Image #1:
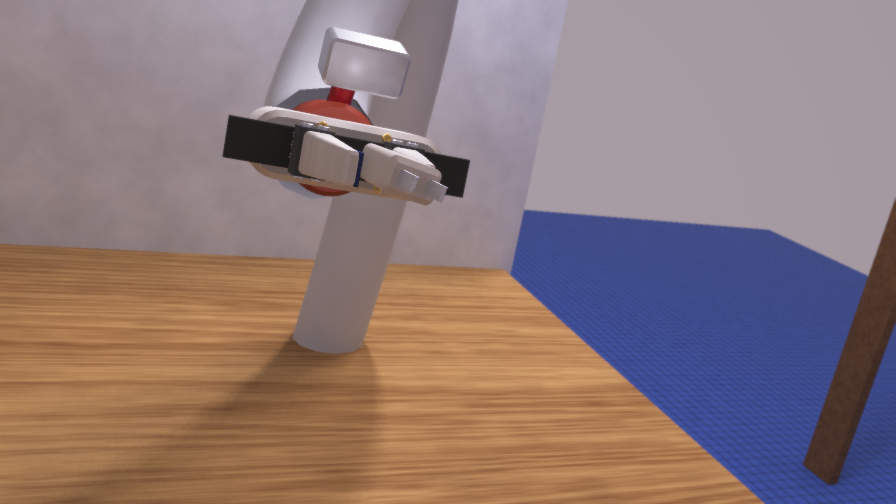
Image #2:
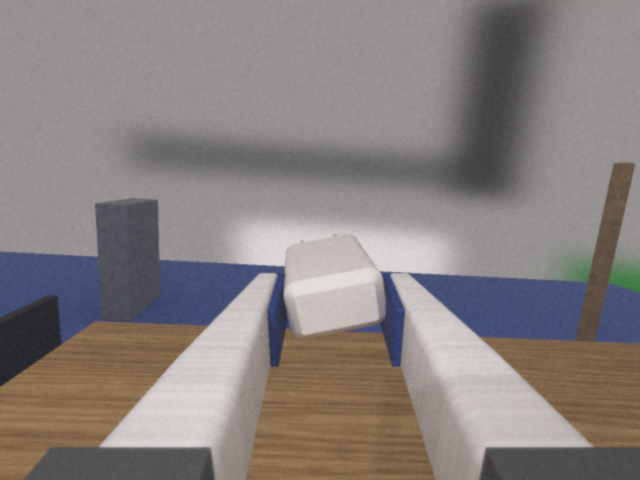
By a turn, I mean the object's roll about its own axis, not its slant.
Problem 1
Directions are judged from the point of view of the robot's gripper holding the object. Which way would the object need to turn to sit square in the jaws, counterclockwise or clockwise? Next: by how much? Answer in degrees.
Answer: Clockwise, 10°

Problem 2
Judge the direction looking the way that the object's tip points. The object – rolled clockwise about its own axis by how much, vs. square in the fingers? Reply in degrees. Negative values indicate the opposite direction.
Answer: -10
